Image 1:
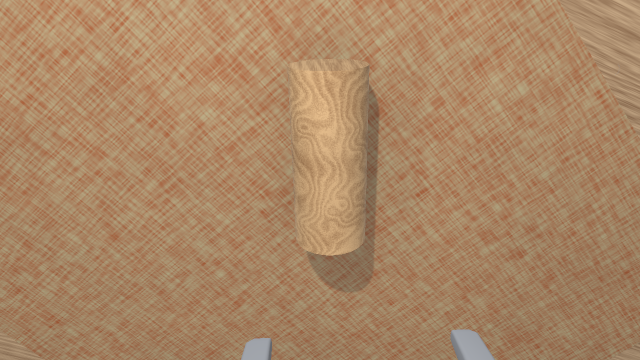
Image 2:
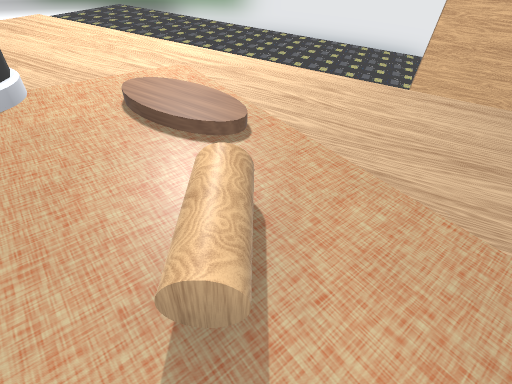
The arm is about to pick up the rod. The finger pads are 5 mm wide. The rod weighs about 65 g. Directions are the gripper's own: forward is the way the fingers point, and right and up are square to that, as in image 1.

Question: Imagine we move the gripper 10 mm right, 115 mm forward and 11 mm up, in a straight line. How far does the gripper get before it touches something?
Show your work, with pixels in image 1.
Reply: Path of the gripper's tip: [361, 338] to [356, 153]
Height above the table: 135 mm to 19 mm
After 101 mm, a finger hits the rod at [305, 171].
Answer: About 101 mm

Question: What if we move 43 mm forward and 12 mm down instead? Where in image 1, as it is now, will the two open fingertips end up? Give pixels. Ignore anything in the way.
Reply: [283, 280] and [413, 275]

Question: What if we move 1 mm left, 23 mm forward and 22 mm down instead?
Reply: [281, 341] and [423, 334]

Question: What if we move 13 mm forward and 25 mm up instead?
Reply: [268, 239] and [443, 232]

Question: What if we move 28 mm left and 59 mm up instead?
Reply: [120, 140] and [346, 131]
